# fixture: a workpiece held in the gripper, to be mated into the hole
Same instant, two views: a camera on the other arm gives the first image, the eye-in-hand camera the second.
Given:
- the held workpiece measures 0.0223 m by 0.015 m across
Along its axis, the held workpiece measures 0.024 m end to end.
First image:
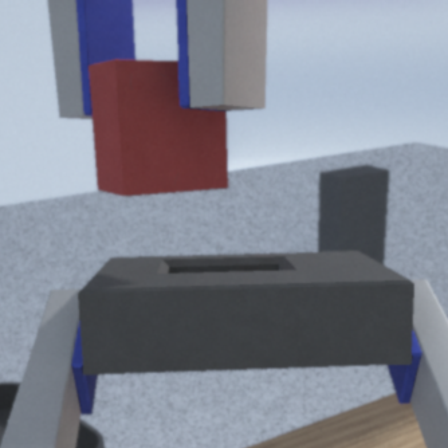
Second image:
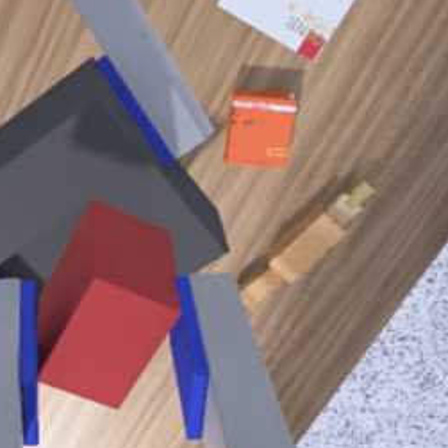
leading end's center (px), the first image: (162, 189)
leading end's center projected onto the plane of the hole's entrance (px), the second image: (97, 213)
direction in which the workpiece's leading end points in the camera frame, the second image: [-0.02, -0.60, 0.80]

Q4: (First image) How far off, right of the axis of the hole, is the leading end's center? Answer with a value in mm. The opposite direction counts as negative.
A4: -13

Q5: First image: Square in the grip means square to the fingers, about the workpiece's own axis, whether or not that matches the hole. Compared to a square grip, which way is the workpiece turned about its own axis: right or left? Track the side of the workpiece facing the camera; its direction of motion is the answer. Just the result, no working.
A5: left
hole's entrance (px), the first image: (225, 264)
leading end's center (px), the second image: (103, 264)
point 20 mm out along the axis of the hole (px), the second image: (72, 334)

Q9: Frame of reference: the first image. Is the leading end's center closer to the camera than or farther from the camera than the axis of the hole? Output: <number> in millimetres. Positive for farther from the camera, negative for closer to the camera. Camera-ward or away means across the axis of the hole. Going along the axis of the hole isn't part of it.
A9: -7

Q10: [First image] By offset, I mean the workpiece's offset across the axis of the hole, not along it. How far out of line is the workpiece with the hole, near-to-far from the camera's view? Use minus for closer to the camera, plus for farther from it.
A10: -7 mm
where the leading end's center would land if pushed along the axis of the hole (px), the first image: (165, 270)
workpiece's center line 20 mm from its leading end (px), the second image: (106, 332)

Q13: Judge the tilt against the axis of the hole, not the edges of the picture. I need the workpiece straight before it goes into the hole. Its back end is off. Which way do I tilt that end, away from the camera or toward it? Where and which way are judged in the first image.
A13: Away from the camera.

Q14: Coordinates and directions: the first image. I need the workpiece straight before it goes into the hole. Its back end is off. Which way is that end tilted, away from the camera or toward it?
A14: Toward the camera.
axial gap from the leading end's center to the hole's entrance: 17 mm

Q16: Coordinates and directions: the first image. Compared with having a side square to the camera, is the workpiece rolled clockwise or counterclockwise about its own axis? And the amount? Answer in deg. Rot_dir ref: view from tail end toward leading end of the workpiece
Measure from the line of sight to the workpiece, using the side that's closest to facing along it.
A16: counterclockwise, 24°

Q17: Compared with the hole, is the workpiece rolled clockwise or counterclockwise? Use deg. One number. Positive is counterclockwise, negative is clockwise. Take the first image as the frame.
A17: 27
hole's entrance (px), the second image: (68, 270)
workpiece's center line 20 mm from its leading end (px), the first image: (157, 85)
